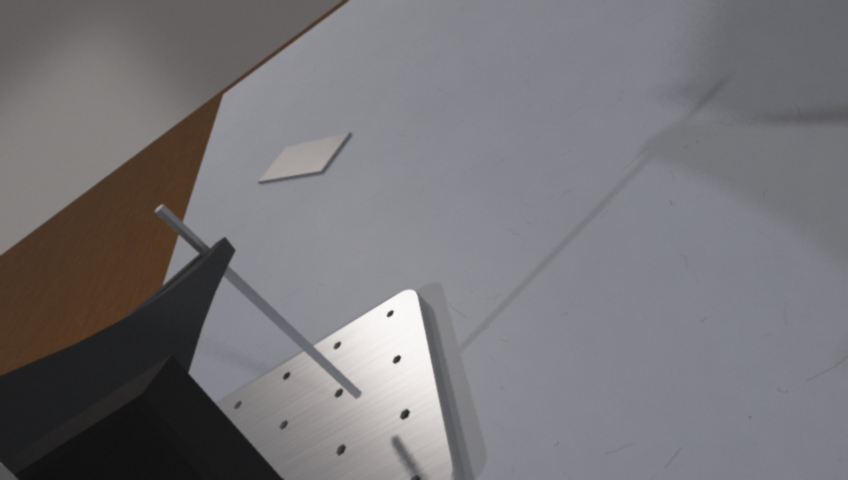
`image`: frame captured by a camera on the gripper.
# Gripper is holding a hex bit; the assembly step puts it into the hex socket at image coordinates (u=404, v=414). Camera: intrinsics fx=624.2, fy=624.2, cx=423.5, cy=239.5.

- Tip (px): (358, 395)
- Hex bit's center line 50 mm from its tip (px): (249, 293)
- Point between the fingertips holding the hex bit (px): (219, 250)
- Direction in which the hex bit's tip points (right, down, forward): [0.53, 0.68, 0.51]
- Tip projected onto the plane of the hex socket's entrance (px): (378, 412)
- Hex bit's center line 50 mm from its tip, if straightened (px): (247, 297)

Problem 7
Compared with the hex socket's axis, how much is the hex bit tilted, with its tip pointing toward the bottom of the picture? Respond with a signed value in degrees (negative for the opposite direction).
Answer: 1

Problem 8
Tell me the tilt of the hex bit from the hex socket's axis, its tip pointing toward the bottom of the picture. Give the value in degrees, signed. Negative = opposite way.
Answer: 1

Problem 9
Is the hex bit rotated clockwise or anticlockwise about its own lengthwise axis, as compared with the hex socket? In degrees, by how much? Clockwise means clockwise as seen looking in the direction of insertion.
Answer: Unclear from this view: probably between 25° clockwise and 9° anticlockwise. A closer look or another angle would help.

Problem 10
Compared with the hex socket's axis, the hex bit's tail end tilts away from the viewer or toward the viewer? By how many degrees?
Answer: Away, 1°

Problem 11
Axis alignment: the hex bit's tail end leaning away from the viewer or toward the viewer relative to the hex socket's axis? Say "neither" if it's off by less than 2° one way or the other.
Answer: neither

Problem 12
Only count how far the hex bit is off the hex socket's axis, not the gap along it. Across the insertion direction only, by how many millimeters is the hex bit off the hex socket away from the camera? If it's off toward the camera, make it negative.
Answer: +10.1 mm
